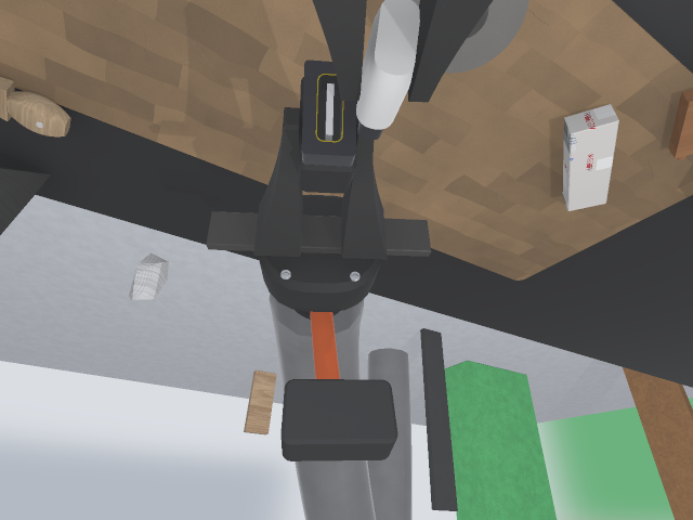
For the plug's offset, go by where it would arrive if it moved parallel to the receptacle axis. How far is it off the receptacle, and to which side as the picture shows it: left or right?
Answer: 13.2 mm to the right
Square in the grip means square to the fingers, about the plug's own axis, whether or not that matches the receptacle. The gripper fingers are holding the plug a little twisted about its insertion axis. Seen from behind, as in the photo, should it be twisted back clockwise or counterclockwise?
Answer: Counterclockwise
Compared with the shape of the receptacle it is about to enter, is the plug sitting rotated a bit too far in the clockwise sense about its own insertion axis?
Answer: Yes
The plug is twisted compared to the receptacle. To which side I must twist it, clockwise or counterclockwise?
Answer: Counterclockwise
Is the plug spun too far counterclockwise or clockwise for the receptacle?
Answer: Clockwise
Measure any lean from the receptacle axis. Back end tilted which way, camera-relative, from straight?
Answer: Away from the camera.
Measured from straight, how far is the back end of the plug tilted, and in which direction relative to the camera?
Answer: 3°, away from the camera
